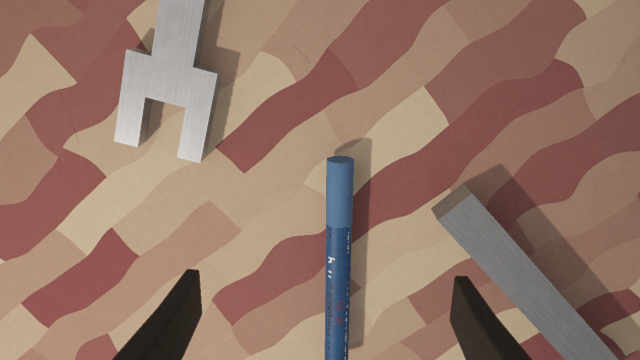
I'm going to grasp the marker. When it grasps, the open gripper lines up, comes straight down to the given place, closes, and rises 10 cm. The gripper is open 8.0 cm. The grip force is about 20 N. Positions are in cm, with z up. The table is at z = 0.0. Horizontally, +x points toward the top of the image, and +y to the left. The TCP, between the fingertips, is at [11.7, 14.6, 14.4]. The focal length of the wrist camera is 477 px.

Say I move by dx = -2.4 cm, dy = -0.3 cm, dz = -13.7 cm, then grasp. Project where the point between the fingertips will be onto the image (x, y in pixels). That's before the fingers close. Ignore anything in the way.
[332, 208]

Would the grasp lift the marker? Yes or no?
Yes

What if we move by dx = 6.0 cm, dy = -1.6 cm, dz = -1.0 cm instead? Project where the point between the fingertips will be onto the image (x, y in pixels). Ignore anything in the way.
[379, 103]

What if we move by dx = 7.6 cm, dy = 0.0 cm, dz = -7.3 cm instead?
[327, 40]

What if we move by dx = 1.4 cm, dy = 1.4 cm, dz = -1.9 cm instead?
[286, 231]
